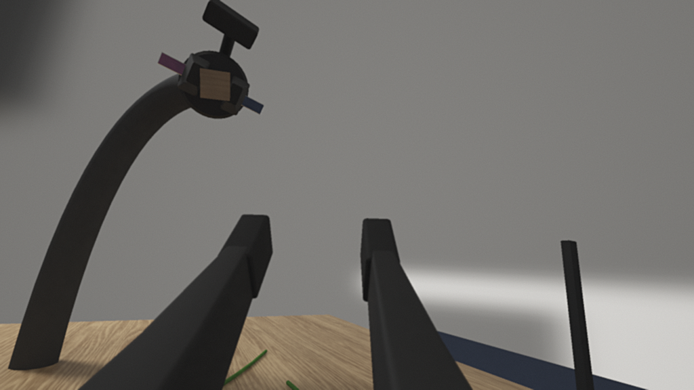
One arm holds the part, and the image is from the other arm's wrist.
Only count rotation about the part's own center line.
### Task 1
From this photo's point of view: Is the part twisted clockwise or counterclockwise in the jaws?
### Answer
counterclockwise
